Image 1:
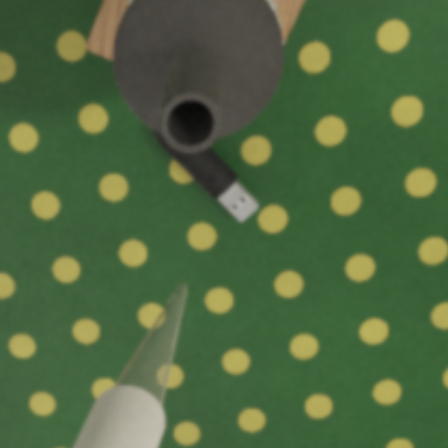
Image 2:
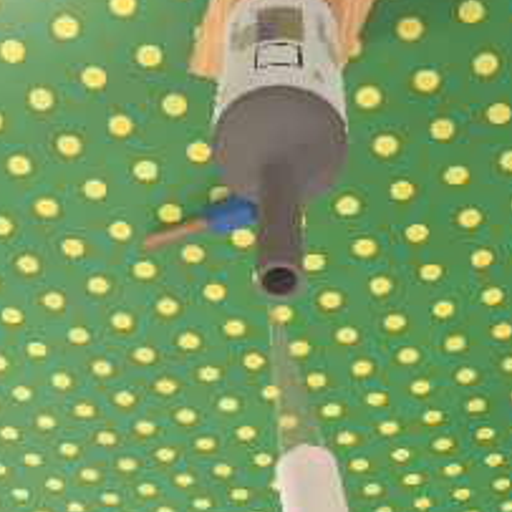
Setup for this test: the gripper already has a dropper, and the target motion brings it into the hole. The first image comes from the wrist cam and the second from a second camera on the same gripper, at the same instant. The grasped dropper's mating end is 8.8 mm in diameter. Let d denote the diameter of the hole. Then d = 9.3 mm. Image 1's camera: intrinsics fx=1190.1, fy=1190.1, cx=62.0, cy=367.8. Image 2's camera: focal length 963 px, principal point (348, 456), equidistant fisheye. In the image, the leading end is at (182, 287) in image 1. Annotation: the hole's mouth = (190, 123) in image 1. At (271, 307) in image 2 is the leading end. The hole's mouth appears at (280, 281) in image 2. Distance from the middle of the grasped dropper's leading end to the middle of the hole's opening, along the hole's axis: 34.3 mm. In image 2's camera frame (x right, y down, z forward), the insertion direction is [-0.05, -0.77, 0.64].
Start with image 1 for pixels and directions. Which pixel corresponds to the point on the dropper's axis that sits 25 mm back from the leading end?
(156, 350)

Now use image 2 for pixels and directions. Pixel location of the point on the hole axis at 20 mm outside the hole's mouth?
(280, 334)

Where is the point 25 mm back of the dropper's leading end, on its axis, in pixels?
(288, 384)

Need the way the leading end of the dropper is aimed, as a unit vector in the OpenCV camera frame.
[-0.19, -0.72, 0.66]

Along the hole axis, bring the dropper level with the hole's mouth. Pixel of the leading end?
(272, 213)

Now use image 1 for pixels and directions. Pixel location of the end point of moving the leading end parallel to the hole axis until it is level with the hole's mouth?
(188, 225)

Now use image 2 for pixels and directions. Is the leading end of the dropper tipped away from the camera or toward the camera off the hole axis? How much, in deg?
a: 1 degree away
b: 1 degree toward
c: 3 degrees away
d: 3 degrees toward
c

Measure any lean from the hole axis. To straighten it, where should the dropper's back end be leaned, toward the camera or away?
It should be leaned away from the camera.

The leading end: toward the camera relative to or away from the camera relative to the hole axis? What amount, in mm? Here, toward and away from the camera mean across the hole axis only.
toward, 21.4 mm

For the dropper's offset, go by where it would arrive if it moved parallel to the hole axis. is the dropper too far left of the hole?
yes

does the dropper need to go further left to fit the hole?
no

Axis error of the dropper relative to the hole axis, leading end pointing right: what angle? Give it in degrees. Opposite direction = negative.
-8

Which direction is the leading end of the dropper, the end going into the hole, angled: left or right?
left

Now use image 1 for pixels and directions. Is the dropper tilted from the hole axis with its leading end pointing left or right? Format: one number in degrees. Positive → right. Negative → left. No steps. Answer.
8

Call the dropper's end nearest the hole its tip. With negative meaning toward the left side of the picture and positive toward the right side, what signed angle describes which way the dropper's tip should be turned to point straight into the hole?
-8°

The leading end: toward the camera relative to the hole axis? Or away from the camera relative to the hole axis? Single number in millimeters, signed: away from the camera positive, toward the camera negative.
21.4

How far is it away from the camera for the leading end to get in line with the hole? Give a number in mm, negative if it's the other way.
-21.4
